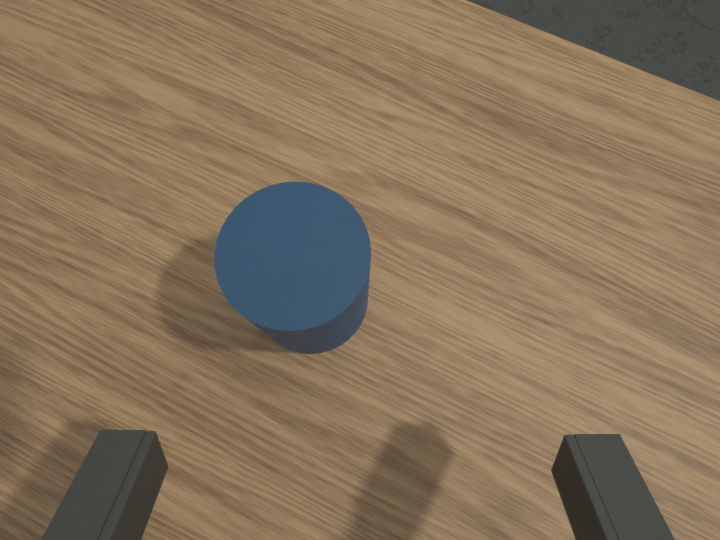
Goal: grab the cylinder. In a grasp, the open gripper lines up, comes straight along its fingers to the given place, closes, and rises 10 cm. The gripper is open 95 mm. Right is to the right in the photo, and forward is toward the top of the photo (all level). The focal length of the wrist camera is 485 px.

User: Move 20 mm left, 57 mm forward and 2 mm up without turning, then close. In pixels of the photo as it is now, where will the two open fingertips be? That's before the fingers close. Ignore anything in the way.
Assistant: (110, 224) and (462, 227)

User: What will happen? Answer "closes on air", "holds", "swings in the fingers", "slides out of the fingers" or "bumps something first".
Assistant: holds

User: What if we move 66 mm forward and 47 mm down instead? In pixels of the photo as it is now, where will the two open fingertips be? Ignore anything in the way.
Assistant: (232, 250) and (487, 252)

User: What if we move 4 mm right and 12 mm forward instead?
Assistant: (185, 397) and (568, 400)
